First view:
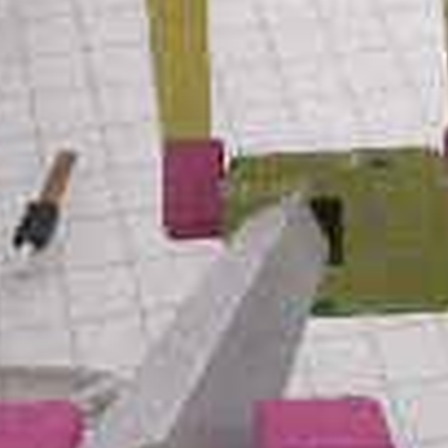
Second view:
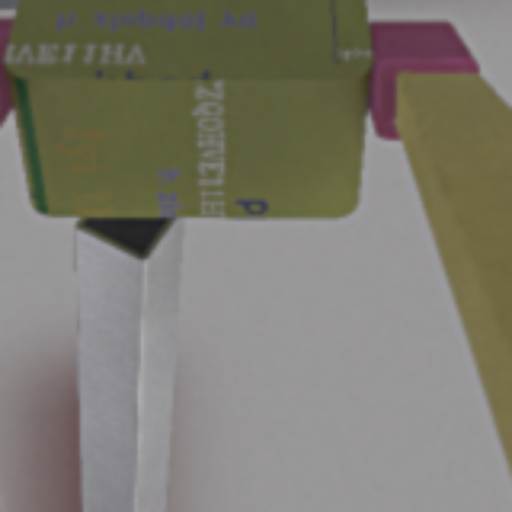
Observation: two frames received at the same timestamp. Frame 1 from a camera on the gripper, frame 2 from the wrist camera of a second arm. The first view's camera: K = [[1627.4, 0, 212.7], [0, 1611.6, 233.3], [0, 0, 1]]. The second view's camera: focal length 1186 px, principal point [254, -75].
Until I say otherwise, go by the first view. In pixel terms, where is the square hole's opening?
[308, 232]
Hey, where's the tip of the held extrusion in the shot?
[286, 236]
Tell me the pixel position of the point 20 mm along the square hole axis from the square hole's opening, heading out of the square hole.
[310, 253]
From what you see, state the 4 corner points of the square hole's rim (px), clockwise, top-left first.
[272, 200], [341, 197], [344, 264], [276, 267]
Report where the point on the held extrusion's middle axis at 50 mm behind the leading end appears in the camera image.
[254, 298]
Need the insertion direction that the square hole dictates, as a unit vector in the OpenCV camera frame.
[0.04, -0.15, 0.99]
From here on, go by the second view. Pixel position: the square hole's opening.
[155, 149]
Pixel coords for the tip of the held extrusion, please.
[130, 215]
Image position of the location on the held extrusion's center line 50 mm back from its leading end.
[126, 431]
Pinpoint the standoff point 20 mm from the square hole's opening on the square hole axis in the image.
[163, 254]
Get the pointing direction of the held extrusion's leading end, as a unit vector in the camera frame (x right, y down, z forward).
[0.08, -0.78, -0.62]
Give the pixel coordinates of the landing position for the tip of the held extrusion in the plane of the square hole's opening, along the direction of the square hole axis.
[125, 157]
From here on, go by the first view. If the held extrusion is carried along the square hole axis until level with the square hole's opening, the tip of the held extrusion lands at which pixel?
[286, 225]
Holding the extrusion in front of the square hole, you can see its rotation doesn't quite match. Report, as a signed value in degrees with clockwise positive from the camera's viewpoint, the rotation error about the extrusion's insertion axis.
-27 degrees
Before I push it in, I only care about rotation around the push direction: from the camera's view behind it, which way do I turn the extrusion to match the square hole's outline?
Clockwise
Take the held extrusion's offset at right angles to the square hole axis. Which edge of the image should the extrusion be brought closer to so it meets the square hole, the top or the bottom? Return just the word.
bottom
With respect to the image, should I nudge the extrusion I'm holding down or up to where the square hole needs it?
down
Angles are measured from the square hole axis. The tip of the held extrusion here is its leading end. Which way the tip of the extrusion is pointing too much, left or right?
It points too much to the right.
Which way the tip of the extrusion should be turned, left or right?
It should be turned to the left.
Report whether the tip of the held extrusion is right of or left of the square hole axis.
Left
